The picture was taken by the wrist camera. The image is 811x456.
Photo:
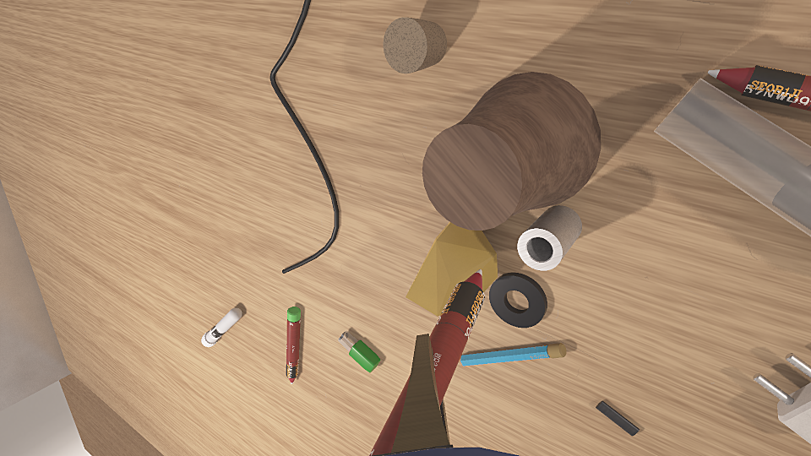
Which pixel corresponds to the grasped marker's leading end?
[480, 270]

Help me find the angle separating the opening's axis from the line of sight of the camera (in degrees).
30 degrees

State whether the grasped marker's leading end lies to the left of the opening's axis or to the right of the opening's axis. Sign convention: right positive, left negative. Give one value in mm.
-7

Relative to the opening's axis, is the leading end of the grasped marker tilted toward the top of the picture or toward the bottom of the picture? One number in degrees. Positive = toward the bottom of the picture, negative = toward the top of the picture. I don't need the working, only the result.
-10

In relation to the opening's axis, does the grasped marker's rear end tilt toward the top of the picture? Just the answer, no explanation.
No

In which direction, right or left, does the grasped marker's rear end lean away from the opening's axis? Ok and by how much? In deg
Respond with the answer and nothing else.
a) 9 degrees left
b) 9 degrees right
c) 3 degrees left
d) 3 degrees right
b

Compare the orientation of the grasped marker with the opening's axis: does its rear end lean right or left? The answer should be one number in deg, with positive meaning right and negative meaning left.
9

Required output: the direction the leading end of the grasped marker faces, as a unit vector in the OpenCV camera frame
[0.40, -0.54, 0.74]

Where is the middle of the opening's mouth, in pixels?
[539, 249]

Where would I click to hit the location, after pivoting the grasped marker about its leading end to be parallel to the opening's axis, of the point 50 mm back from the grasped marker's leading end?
[418, 331]

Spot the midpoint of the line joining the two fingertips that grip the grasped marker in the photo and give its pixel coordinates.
[430, 368]

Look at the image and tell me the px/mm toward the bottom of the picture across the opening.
1.7

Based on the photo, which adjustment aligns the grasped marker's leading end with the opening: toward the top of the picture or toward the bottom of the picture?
Down

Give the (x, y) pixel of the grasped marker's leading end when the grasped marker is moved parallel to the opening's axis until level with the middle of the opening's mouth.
[529, 222]

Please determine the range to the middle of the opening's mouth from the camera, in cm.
25.4 cm

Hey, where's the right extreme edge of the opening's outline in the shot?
[552, 253]
